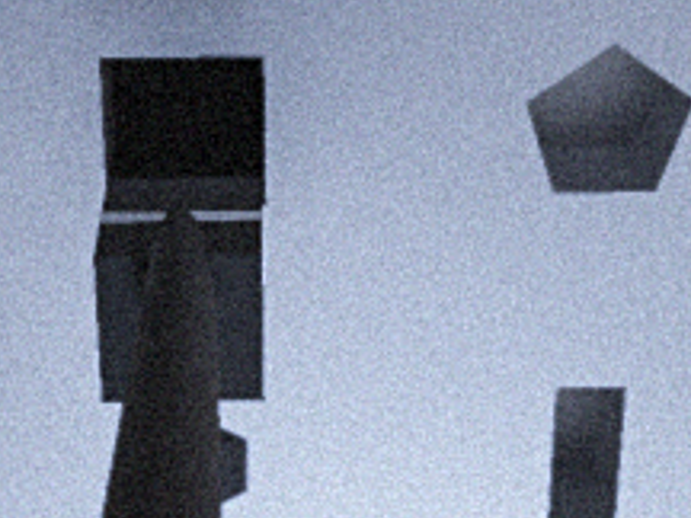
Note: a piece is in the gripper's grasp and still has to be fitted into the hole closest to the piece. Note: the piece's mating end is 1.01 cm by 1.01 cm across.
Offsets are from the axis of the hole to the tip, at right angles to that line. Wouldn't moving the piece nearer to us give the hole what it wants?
Yes
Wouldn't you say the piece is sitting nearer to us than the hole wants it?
No
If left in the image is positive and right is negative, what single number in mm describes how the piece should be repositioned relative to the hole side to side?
+0.8 mm
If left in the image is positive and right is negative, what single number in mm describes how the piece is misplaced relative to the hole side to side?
-0.8 mm
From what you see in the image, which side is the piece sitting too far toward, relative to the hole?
The right
